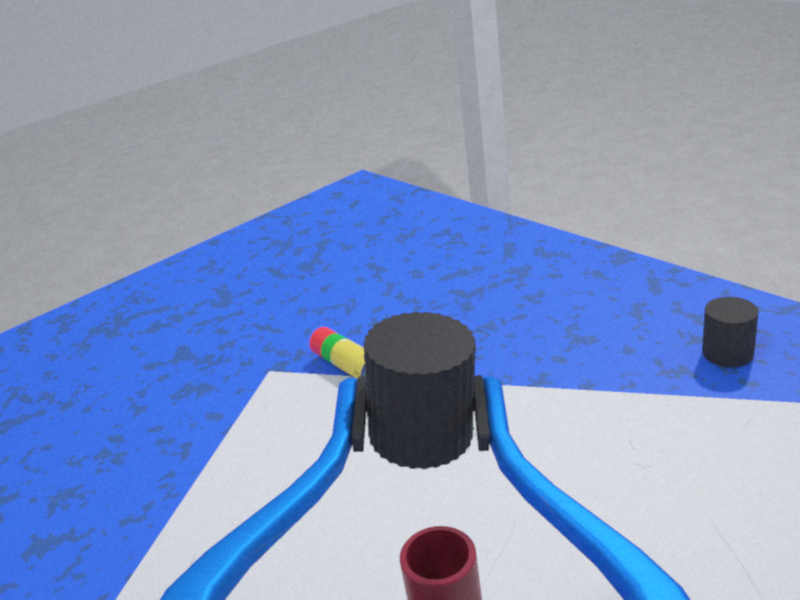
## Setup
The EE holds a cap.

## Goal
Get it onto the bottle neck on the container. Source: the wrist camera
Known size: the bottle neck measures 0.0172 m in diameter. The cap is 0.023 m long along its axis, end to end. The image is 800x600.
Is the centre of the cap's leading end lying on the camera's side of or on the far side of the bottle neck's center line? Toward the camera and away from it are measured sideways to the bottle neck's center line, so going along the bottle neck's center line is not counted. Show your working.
Lower end at (420, 433), bottle neck at (437, 553)
Gap along the axis ≈ 29.5 mm
Pushed straight on, it lands at (436, 532)
Its miss has a component of 21.6 px away from the camera
Scale that way ≈ 3.4 px/mm
Offset = 21.6 / 3.4 = 6.4 mm
=> far side

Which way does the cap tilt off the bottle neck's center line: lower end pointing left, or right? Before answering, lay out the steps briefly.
Lower end at (420, 433)
20 mm back along its center line: (419, 355)
If it were straight, that would be at (408, 355)
The difference has a component of 11.5 px right
At about 5.04 px/mm, that's 11.5 / 5.04 = 2.3 mm
Its tail end leans asin(2.3 / 20) = 7° that way, so its lower end points left
=> left
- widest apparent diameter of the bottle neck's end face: 77 px
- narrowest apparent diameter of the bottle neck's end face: 60 px
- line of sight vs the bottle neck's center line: 42°
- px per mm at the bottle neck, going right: 4.5
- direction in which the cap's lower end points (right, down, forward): [0.02, 0.86, 0.51]
